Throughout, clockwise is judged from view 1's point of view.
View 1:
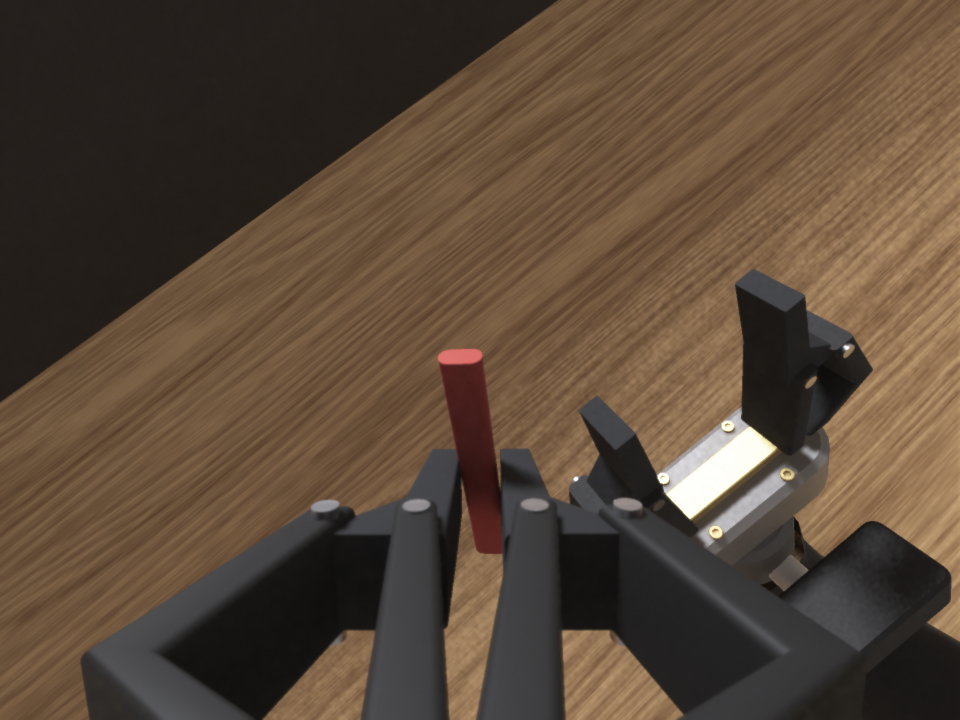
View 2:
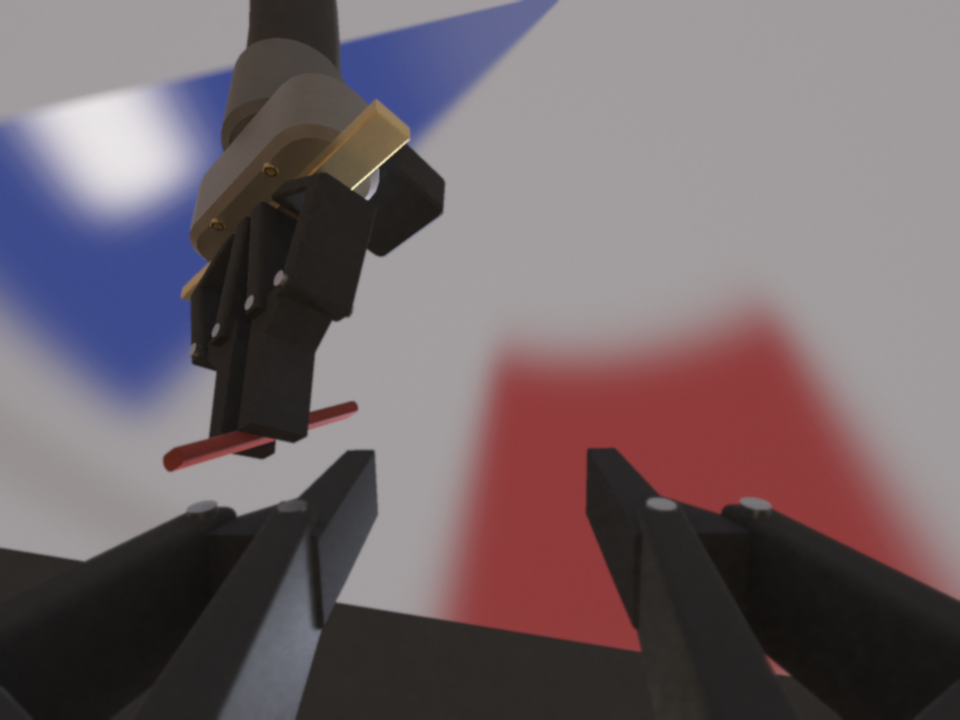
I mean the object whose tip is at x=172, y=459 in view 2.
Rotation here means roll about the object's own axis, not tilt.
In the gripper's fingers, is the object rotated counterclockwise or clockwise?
clockwise
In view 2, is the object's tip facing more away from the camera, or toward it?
toward
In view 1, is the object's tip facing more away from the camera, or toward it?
away
